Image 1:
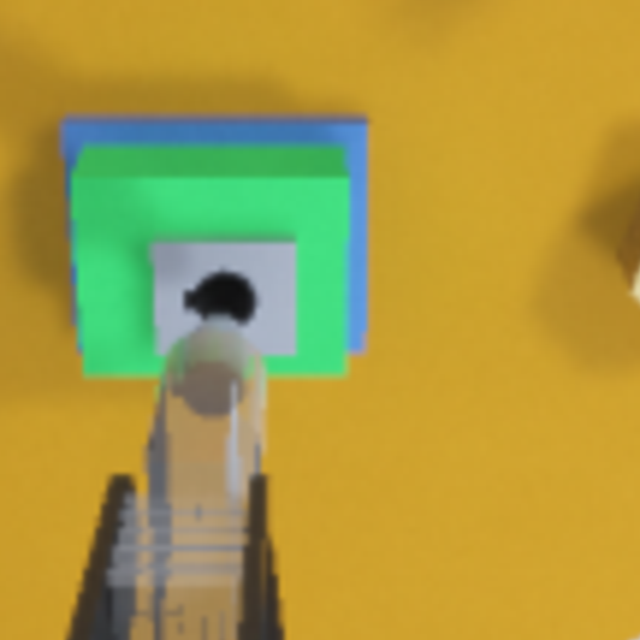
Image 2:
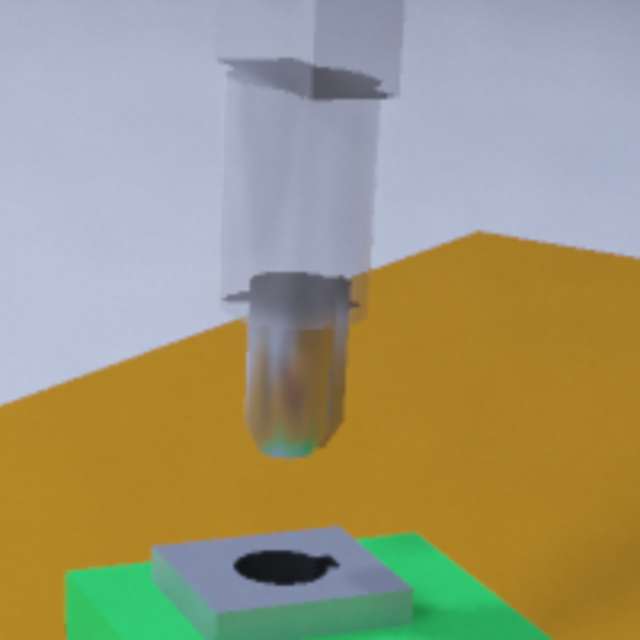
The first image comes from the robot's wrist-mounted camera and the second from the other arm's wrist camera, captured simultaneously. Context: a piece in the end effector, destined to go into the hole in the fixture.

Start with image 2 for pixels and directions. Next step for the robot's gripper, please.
It's lined up and straight, so push it straight in.
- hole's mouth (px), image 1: (225, 300)
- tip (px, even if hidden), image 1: (220, 335)
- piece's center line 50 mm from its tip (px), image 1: (199, 492)
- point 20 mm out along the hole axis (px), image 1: (218, 350)
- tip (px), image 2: (286, 449)
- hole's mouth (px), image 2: (280, 567)
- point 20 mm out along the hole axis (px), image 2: (288, 403)
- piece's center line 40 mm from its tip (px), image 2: (302, 90)
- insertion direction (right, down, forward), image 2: [-0.04, 0.91, 0.41]
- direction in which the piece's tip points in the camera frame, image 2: [-0.04, 0.91, 0.41]
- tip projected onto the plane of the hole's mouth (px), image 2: (280, 567)
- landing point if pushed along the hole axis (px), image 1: (225, 300)
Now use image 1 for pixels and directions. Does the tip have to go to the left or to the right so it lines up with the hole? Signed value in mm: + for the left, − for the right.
0
